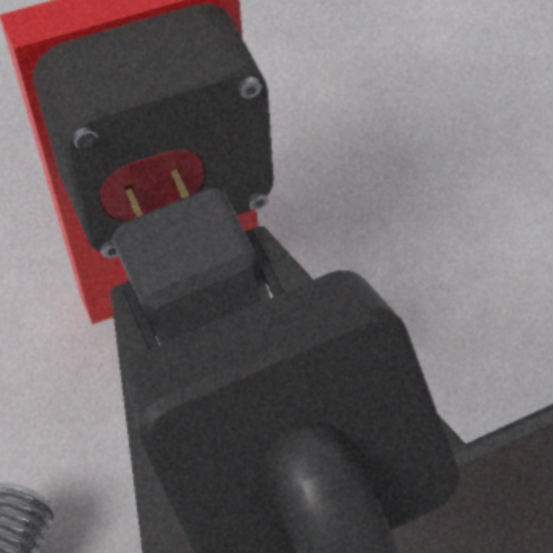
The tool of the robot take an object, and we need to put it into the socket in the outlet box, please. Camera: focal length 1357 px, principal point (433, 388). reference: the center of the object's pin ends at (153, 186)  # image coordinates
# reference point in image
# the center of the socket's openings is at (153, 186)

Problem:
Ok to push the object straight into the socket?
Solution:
No. Roll the object 7° clockwise, as seen from its rear end. Then slide it straight in.

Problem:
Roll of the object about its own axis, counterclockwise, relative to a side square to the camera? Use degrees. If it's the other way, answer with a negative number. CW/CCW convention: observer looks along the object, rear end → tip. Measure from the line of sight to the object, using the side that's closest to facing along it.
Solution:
-2
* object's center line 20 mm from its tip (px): (180, 243)
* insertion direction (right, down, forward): [-0.43, -0.79, 0.43]
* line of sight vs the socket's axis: 52°
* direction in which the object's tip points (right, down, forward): [-0.43, -0.79, 0.43]
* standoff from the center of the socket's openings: 0.1 mm
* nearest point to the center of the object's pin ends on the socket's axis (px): (153, 186)
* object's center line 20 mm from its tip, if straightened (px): (180, 243)
